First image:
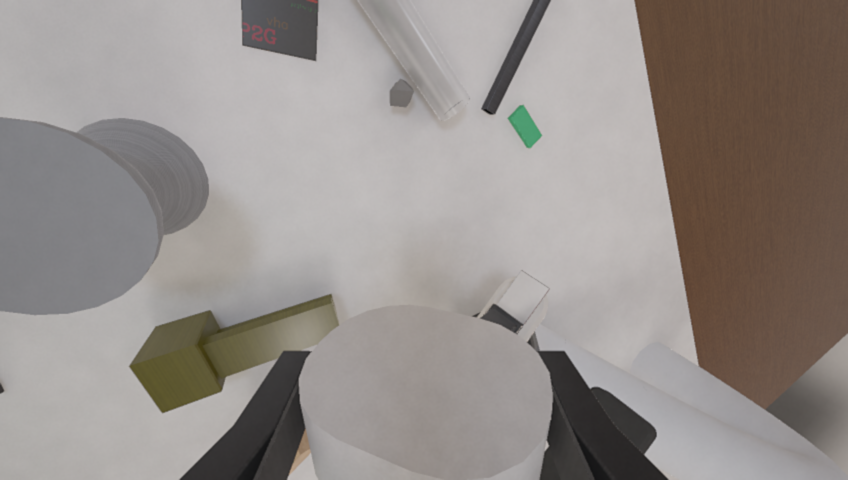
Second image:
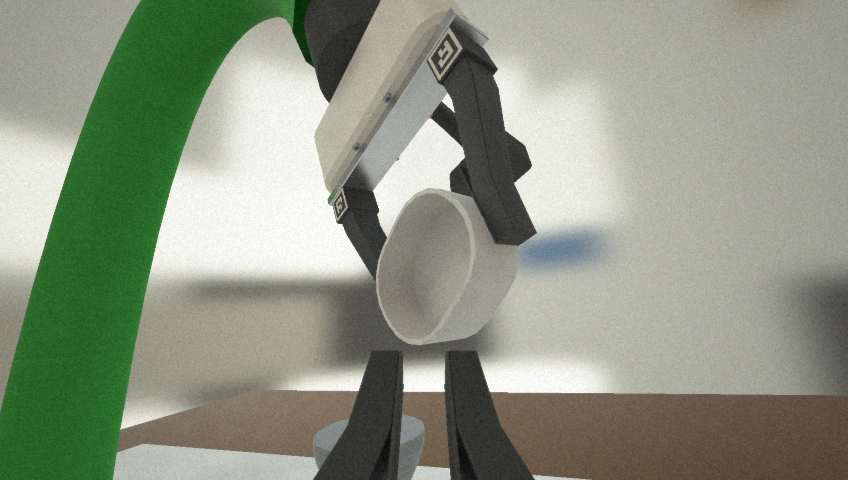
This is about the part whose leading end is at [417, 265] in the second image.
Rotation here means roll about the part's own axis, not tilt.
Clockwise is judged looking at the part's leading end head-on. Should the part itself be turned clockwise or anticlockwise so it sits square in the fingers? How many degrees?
Clockwise, 23 degrees
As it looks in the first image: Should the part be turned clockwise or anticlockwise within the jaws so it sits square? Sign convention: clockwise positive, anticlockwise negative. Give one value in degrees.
-23
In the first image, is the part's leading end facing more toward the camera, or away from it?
Away
